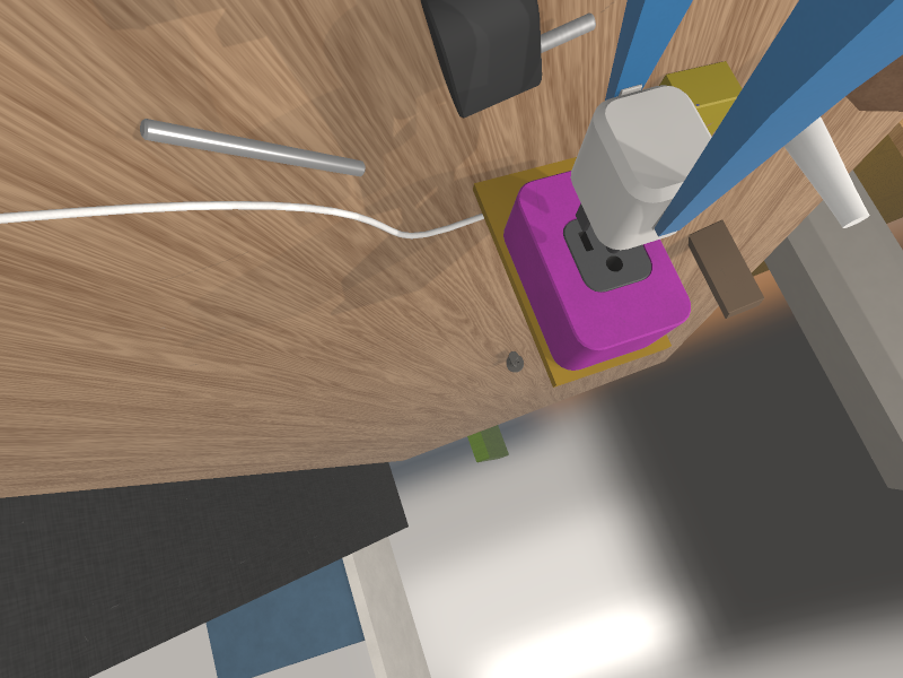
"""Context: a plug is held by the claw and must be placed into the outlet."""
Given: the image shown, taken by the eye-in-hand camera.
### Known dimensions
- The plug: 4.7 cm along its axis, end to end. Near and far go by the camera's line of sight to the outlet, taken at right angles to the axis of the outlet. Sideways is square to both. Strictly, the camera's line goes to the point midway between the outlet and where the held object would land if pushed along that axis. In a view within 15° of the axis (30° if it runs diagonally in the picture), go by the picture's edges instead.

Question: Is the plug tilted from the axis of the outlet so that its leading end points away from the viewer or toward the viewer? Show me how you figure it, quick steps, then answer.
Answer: If it were straight, the plug would be seen about 35° from end-on
It's seen about 32° from end-on
Its back end leans 35 - 32 = 3° toward the viewer, so its leading end points away from the viewer
Answer: Away
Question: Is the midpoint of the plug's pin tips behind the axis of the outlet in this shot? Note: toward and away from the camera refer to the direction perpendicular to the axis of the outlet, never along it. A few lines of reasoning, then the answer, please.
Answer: Leading end at (605, 231), outlet at (607, 249)
Gap along the axis ≈ 17.0 mm
Pushed straight in, it lands at (587, 255)
Its miss has a component of 16.5 px toward the viewer
Scale that way ≈ 2.5 px/mm
Offset = 16.5 / 2.5 = 6.6 mm
Answer: No
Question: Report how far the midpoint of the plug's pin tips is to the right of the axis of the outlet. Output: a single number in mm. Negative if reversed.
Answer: -4.2
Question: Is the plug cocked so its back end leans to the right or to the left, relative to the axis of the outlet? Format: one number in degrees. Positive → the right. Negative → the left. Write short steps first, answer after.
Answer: Leading end at (605, 231)
30 mm back along its center line: (637, 177)
If it were straight, that would be at (645, 177)
The difference has a component of 6.4 px to the left
At about 3.76 px/mm, that's 6.4 / 3.76 = 1.7 mm
Its back end leans asin(1.7 / 30) = 3° that way, so its leading end points to the right
Answer: -3
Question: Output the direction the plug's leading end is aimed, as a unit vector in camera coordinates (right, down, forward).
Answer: [-0.02, 0.30, 0.96]
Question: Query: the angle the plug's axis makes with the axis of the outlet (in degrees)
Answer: 4
